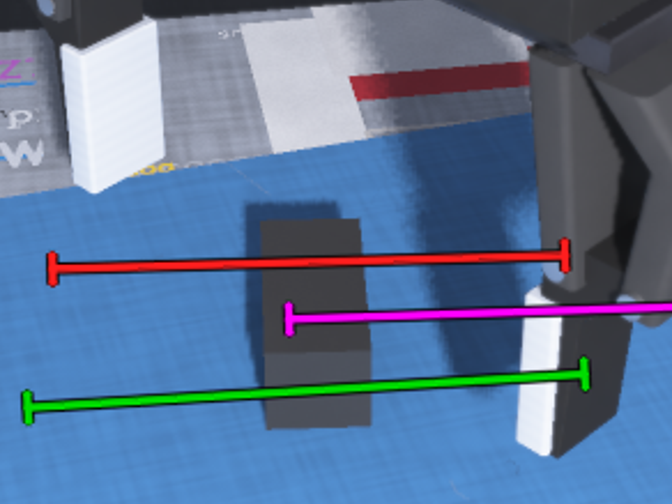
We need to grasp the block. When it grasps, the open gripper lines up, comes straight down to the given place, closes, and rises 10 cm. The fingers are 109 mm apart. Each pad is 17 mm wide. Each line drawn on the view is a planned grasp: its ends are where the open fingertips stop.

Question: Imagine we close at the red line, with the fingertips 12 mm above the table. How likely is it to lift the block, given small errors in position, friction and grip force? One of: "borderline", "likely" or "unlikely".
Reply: likely
